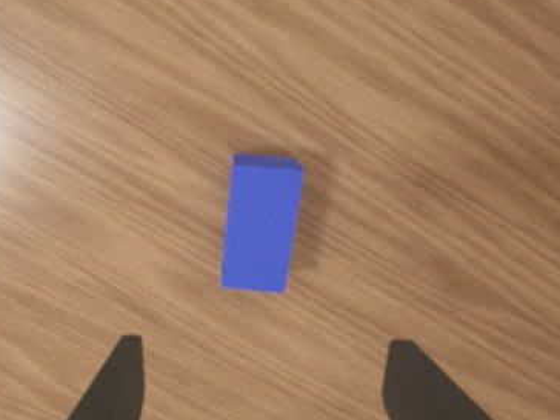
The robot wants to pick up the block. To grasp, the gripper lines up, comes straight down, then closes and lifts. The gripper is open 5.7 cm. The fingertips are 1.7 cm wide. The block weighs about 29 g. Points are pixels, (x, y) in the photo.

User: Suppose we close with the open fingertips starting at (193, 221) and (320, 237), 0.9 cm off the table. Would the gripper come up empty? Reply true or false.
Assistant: false
